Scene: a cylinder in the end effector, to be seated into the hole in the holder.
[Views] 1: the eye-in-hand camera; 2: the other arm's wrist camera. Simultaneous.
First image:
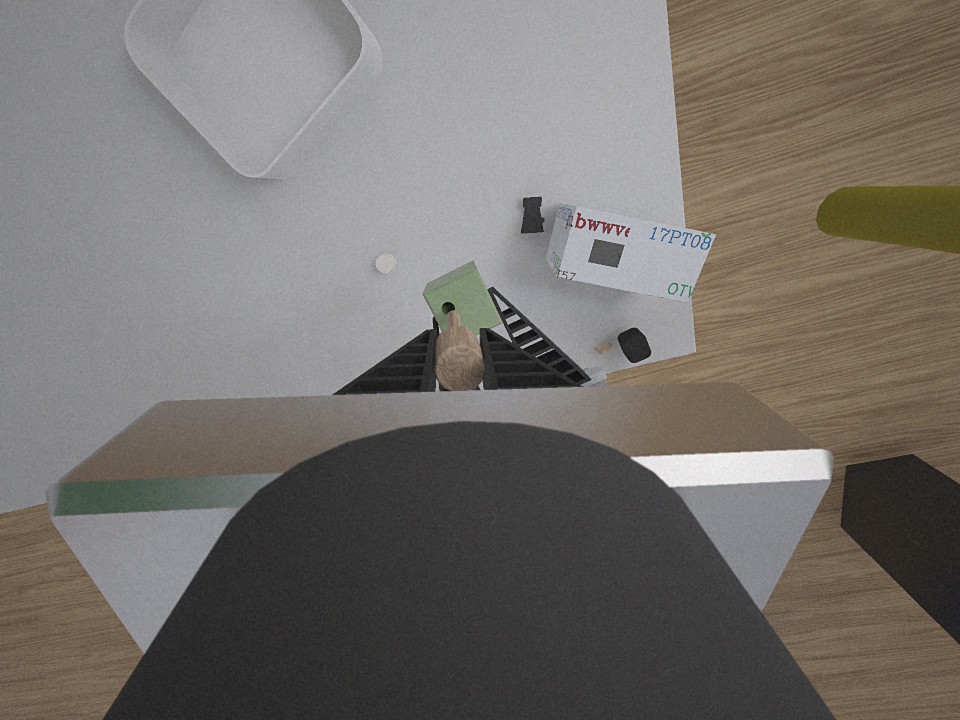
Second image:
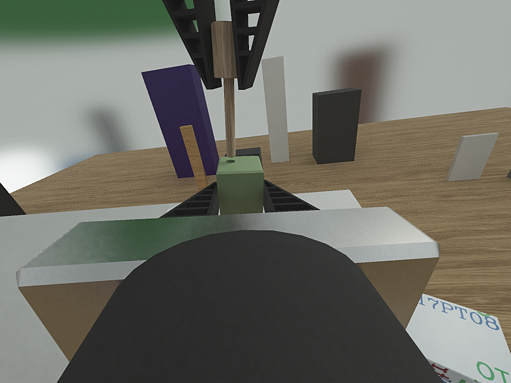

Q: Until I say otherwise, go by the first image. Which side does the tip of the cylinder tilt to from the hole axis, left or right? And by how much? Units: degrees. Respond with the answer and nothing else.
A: 2.1° left

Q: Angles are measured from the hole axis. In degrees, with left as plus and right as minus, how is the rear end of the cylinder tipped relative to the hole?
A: -2.1°

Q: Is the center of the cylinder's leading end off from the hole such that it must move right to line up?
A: No

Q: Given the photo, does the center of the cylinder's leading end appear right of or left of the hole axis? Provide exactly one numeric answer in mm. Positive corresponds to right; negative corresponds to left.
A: 2.4

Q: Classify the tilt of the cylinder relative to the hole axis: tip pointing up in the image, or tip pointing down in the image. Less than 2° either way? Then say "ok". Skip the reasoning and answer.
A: ok

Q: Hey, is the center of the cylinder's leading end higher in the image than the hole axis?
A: No
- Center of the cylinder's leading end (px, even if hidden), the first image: (453, 316)
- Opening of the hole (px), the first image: (448, 308)
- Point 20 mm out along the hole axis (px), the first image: (447, 318)
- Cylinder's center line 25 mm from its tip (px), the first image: (454, 329)
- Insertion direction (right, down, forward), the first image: [-0.06, -0.35, 0.93]
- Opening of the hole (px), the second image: (230, 161)
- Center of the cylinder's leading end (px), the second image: (231, 156)
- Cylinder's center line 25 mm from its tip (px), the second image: (229, 119)
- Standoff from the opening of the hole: 4.8 mm
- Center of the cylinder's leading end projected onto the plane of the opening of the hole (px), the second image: (231, 163)
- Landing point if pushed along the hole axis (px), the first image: (453, 313)

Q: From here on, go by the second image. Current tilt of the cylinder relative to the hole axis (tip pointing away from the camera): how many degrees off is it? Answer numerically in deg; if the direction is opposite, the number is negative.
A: 1.2

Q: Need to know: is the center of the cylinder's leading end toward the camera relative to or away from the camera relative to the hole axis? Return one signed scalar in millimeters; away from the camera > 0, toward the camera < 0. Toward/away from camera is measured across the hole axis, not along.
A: -3.6
